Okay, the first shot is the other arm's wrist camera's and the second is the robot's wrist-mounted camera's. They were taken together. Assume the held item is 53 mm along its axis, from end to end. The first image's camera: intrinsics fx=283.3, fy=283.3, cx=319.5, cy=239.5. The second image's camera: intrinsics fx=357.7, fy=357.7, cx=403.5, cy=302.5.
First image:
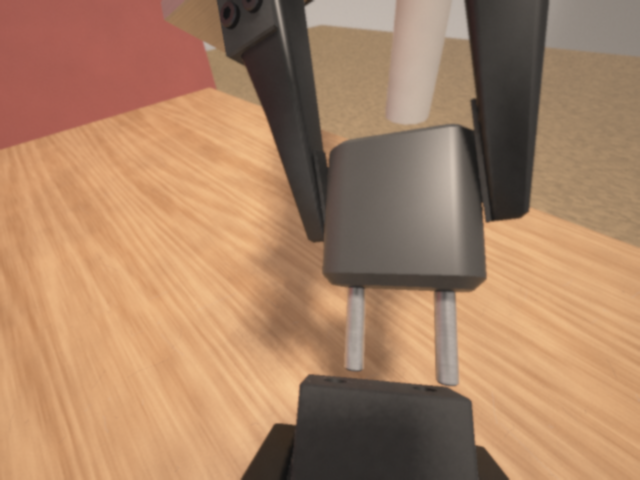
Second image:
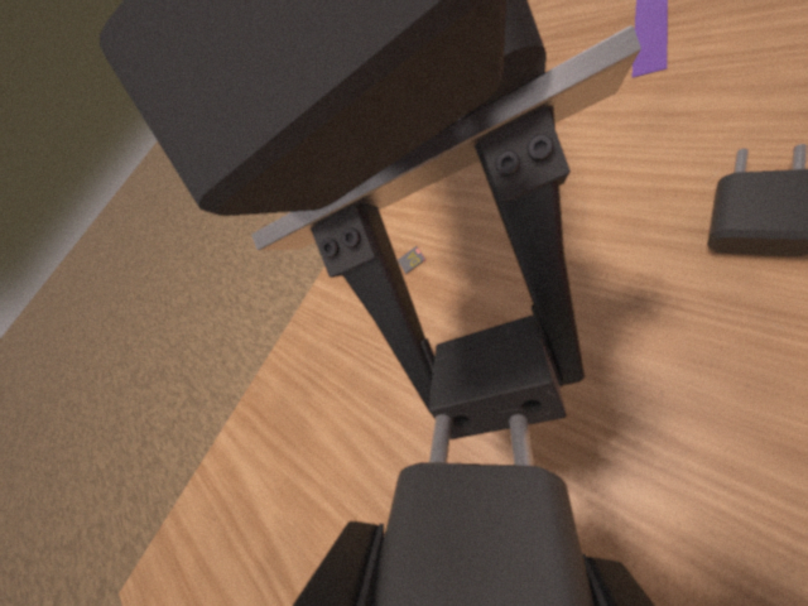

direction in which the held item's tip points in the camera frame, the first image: [-0.06, 0.98, -0.21]

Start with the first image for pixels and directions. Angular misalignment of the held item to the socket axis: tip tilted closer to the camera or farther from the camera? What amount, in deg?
farther, 6°

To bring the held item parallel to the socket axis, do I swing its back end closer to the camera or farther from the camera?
farther

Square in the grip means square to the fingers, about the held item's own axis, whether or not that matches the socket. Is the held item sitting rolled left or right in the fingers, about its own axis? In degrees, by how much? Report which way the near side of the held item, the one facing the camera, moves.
right, 11°
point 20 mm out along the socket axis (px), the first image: (380, 291)
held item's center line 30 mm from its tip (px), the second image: (478, 541)

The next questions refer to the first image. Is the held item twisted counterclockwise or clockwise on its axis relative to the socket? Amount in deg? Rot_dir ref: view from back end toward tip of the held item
clockwise, 16°

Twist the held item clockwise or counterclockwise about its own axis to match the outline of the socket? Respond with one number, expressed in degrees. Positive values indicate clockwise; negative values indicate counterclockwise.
-16
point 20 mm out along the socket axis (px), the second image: (501, 489)
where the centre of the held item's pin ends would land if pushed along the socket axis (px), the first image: (398, 388)
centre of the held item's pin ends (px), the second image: (479, 419)
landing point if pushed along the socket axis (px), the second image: (479, 412)
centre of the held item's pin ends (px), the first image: (397, 376)
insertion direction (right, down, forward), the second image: [0.15, -0.55, 0.82]
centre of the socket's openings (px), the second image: (495, 414)
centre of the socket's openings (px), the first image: (379, 384)

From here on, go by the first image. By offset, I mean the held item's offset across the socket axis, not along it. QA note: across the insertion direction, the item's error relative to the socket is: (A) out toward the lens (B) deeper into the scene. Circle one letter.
A

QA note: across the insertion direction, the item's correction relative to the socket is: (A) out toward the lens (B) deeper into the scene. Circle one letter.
B
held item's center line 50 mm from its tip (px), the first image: (398, 158)
